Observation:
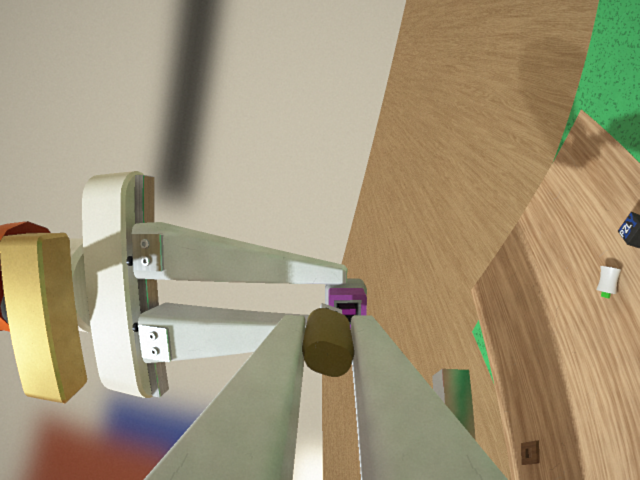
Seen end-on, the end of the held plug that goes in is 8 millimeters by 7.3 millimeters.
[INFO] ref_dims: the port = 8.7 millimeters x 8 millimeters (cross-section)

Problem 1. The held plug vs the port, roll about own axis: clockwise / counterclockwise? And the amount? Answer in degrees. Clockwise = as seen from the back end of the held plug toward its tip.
clockwise, 20°
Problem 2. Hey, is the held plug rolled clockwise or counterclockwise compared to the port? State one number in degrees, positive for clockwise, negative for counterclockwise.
20
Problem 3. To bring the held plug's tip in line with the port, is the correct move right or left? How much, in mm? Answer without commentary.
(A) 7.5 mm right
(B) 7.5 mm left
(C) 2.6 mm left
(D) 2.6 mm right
A
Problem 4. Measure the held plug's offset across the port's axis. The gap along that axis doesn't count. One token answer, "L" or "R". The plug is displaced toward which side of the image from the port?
L
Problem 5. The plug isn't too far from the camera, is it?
No, it isn't.
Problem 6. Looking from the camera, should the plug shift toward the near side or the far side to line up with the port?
Far side
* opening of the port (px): (347, 312)
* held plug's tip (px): (328, 314)
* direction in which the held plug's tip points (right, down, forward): [0.02, -0.08, 1.00]
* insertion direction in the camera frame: [0.02, -0.08, 1.00]
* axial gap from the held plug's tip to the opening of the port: 7.7 mm
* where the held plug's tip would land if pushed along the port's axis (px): (328, 309)
